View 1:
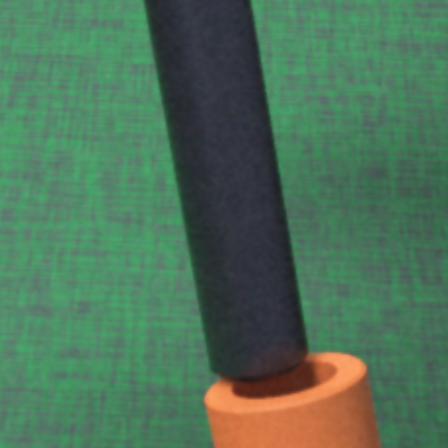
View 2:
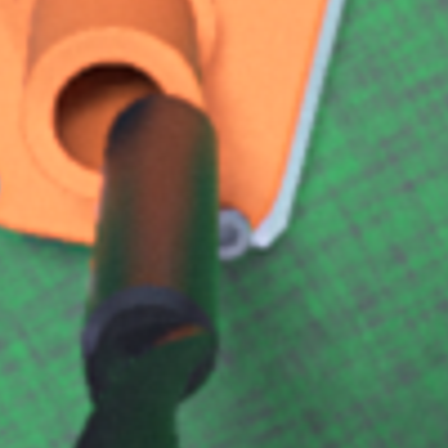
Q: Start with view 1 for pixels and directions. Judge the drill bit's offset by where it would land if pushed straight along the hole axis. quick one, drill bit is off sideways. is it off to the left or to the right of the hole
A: to the left

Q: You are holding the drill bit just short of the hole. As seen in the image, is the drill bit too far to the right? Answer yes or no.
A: No

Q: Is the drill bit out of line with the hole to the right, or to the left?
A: left

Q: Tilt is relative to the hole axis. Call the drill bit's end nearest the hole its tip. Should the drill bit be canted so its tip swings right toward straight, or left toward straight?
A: Right

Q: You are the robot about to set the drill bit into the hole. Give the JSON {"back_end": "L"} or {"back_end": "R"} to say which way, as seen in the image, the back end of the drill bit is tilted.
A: {"back_end": "R"}

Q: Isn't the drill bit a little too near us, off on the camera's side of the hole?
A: No

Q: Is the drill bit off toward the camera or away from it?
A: away
